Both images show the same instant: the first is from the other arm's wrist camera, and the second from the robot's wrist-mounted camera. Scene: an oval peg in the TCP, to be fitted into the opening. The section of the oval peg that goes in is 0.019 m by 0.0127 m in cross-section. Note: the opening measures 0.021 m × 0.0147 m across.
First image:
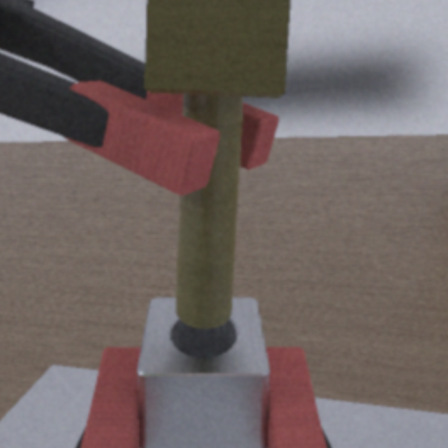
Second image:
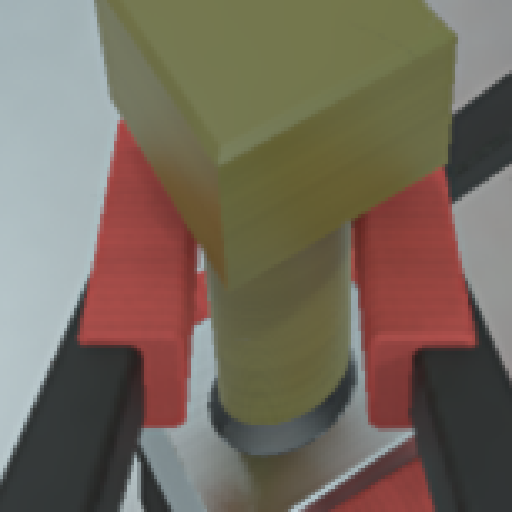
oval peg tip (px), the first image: (203, 309)
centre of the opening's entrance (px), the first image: (203, 331)
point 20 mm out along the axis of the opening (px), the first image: (203, 248)
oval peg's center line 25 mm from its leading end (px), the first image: (208, 201)
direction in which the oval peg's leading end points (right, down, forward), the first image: [-0.04, 0.98, 0.17]
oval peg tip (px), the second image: (285, 366)
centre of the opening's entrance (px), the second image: (284, 386)
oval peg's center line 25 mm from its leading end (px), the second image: (279, 259)
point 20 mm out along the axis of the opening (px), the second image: (292, 306)
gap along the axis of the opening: 5.3 mm
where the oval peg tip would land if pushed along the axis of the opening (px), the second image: (283, 387)
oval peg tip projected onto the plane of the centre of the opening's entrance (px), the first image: (203, 330)

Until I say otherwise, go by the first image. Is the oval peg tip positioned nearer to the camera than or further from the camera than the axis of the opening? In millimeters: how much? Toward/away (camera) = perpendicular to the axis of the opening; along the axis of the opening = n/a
0.2 mm further

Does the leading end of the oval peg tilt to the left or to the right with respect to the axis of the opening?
left

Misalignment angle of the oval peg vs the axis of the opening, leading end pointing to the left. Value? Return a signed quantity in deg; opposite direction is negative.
+2

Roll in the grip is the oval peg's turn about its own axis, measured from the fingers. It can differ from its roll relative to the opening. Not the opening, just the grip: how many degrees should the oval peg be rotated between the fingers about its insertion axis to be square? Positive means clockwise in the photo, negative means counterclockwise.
32°

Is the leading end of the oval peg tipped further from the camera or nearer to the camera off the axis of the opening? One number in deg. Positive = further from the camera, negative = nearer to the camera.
-4

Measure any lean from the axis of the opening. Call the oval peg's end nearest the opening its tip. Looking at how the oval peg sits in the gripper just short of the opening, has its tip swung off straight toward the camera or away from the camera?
Its tip has swung 4° toward the camera.
